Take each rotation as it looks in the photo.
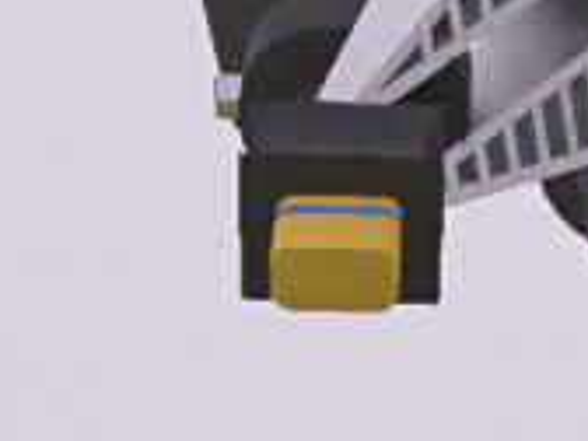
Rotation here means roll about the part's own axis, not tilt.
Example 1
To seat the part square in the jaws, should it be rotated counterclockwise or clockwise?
counterclockwise
